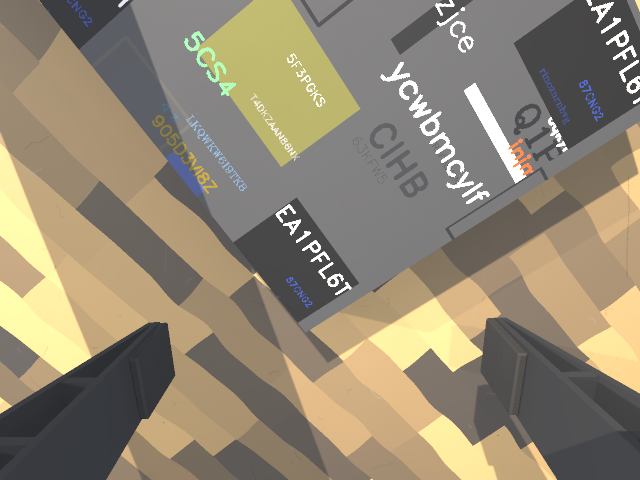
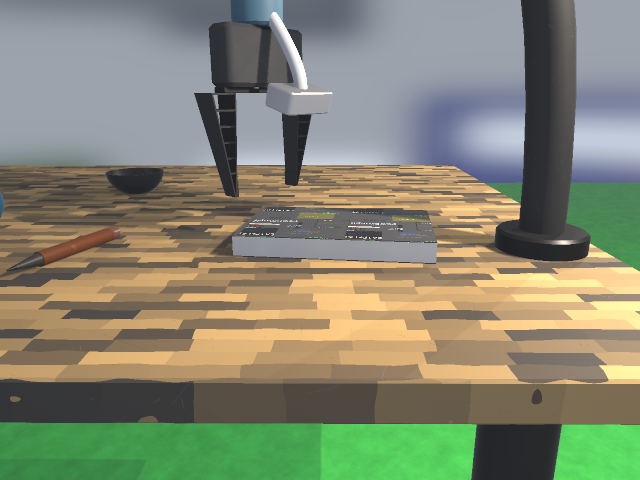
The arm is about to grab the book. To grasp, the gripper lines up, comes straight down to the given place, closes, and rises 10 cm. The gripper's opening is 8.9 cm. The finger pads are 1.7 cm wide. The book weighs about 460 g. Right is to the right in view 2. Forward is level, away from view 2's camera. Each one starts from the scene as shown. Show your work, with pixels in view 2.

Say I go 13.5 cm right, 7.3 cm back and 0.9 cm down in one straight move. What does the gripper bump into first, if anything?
Path of the gripper's tip: (263, 190) to (383, 211)
Height above the table: 4.4 cm to 3.4 cm
Nothing is in the way.
Answer: Nothing

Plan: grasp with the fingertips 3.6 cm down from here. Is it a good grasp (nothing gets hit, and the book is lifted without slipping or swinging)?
Open fingertips: (235, 226) and (290, 213)
Their height above the table: 0.8 cm
Way in: clear.
The fingers overlap it by 1.4 cm from their tips.
They meet a corner or a slope.
That's too steep for friction to hold.
Answer: No
